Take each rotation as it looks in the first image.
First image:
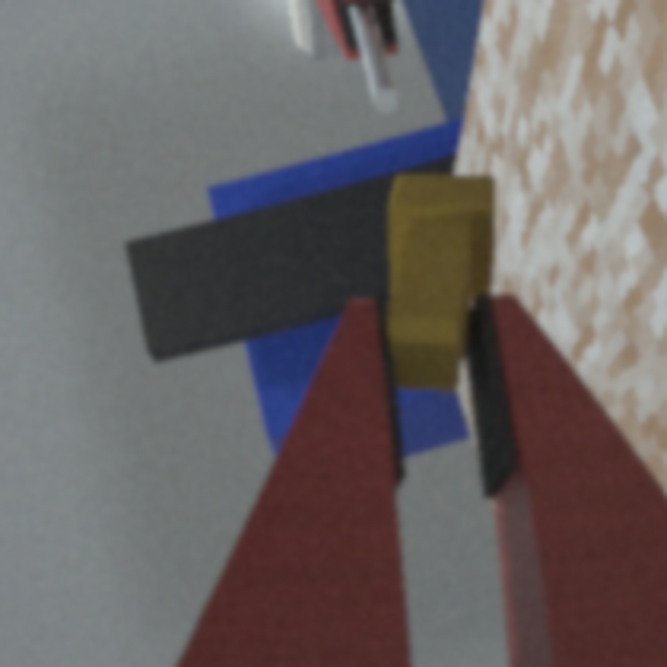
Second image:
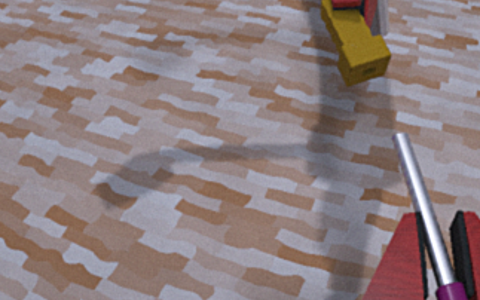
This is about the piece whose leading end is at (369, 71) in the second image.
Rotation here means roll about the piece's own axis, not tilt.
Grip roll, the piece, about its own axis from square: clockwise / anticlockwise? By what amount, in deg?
Anticlockwise, 7 degrees
